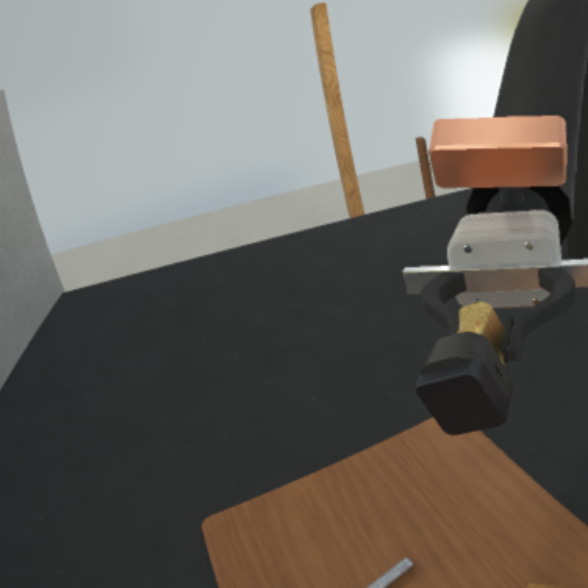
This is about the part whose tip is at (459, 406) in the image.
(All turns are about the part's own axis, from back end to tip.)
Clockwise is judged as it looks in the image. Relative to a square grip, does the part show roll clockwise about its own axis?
no
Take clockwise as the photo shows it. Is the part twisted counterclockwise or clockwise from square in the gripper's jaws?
counterclockwise
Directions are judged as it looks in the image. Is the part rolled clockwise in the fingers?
no
